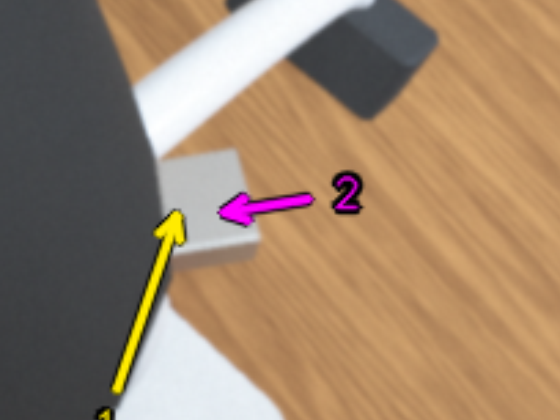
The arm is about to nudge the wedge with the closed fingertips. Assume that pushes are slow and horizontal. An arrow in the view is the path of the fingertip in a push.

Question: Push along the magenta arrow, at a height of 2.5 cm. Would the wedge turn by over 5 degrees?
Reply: No.
